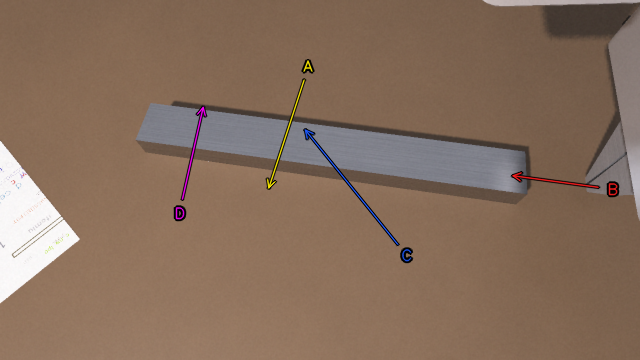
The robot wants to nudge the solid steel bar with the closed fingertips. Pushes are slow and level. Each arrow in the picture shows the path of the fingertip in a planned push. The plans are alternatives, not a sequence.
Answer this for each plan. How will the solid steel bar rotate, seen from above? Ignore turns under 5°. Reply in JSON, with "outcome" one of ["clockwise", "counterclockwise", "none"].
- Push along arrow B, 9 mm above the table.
{"outcome": "none"}
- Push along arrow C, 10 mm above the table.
{"outcome": "none"}
